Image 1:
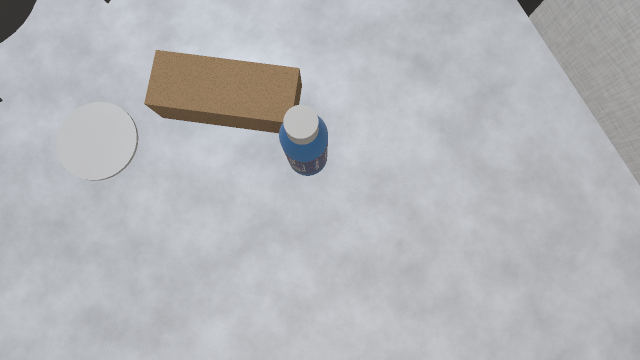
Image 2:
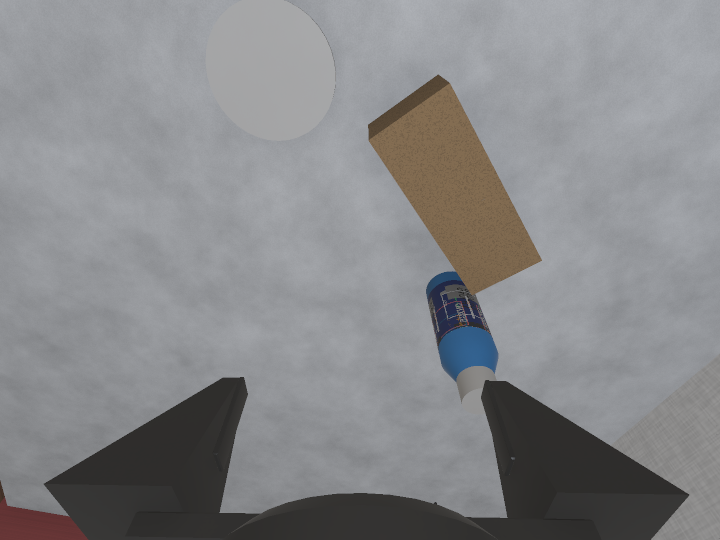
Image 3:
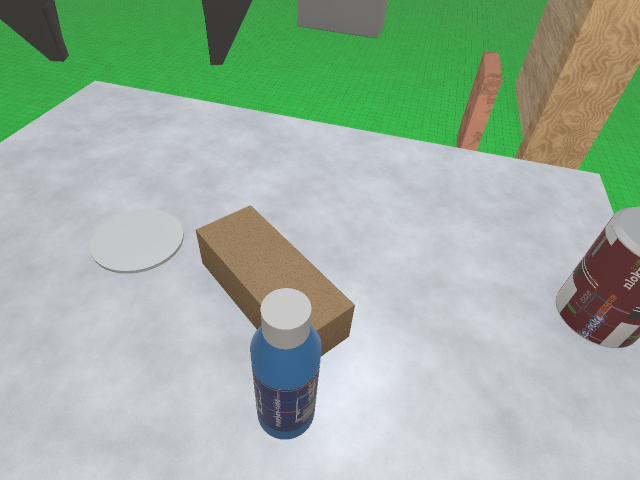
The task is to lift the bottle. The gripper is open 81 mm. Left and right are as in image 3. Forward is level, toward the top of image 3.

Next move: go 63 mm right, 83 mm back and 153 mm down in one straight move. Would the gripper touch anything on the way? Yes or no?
Yes
